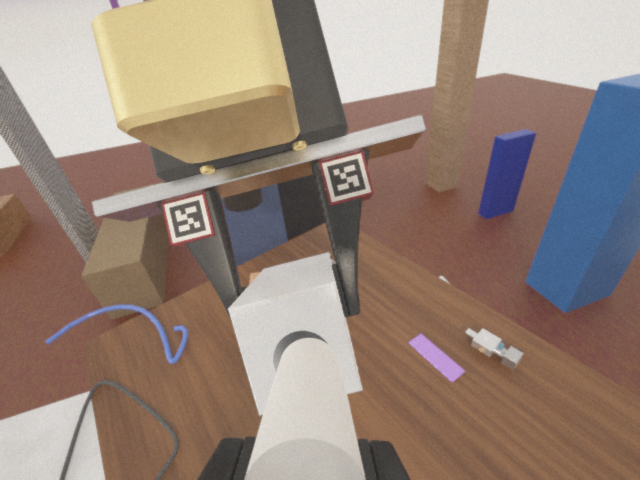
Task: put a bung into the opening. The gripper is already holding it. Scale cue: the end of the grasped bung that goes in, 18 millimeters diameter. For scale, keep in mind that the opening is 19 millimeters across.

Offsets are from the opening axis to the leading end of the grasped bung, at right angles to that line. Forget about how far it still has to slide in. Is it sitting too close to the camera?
Yes
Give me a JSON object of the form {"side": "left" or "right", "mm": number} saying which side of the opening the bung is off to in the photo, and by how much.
{"side": "right", "mm": 2}
